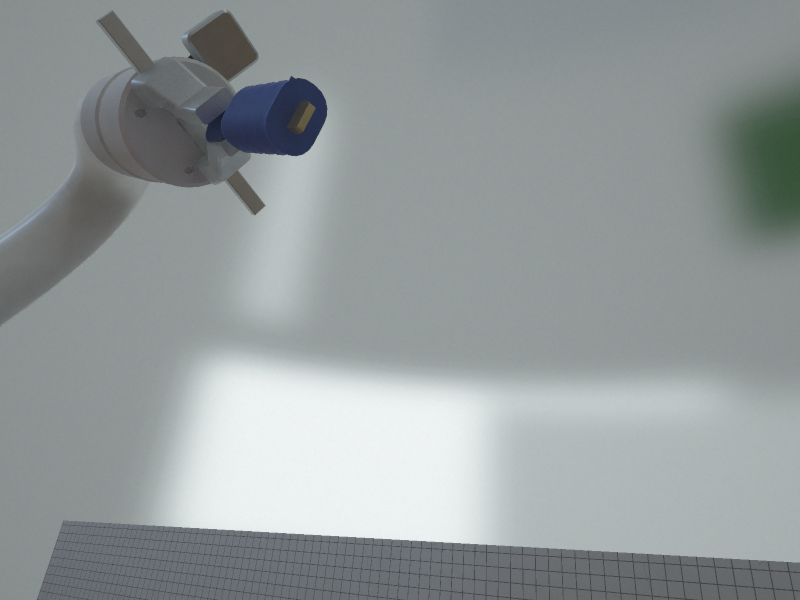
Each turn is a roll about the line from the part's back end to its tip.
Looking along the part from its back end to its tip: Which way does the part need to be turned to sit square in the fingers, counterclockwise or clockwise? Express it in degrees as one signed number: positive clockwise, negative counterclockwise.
-21
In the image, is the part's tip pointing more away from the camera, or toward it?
Toward
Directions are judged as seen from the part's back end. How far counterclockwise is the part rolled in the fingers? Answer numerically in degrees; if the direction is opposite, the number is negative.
-21
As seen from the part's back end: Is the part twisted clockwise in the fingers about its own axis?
Yes
